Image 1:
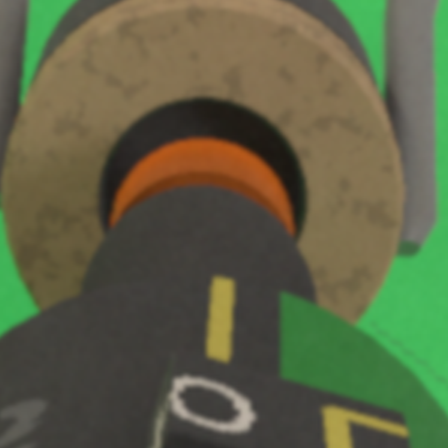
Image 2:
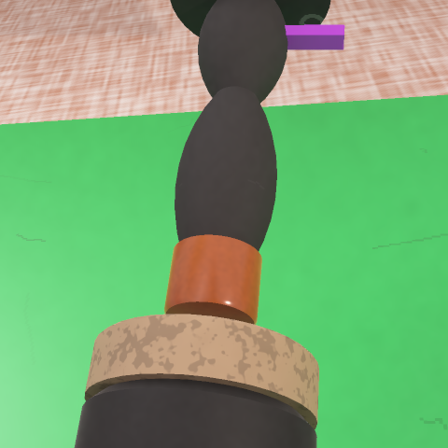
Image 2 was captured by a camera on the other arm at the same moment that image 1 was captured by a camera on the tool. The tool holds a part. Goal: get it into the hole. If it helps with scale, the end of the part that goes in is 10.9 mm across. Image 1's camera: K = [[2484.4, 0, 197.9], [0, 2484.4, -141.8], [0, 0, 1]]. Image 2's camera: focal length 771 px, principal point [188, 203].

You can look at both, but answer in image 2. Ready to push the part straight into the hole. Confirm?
Yes. It's lined up and straight, so guide it straight in.
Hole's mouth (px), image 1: [202, 200]
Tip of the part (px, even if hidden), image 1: [202, 225]
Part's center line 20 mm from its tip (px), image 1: [197, 326]
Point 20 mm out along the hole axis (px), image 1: [200, 294]
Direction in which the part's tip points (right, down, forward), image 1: [0.01, -0.12, 0.99]
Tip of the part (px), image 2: [209, 320]
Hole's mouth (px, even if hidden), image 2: [205, 358]
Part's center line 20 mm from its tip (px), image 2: [227, 176]
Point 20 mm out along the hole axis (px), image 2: [222, 206]
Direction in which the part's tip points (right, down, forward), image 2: [-0.13, 0.85, -0.51]
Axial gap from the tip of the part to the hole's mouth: 5 mm
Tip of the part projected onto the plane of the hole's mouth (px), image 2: [205, 359]
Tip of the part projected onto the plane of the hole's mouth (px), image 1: [202, 205]
